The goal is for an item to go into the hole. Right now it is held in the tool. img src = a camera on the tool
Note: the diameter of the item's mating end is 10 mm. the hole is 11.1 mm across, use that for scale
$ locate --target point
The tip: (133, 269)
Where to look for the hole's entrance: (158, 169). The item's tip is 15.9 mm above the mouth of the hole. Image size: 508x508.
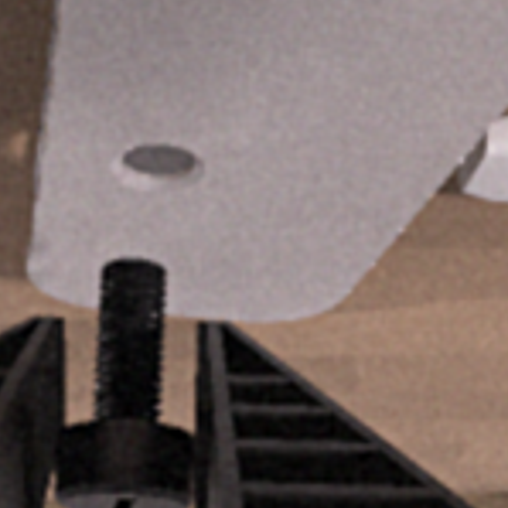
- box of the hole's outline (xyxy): [120, 149, 195, 187]
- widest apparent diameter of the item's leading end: 66 px
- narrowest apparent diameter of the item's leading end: 26 px
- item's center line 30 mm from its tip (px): (124, 474)
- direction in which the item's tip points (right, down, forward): [0.03, -0.94, 0.34]
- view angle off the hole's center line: 60.0°
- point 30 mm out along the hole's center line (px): (152, 358)
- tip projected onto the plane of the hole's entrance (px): (137, 173)
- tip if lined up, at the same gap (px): (155, 266)
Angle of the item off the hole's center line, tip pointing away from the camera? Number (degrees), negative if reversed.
-1.5
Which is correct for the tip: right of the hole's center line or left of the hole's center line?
left
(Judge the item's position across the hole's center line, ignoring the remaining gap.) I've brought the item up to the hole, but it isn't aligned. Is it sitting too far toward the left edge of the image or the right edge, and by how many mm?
The left edge, 3.1 mm
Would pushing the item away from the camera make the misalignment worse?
Yes
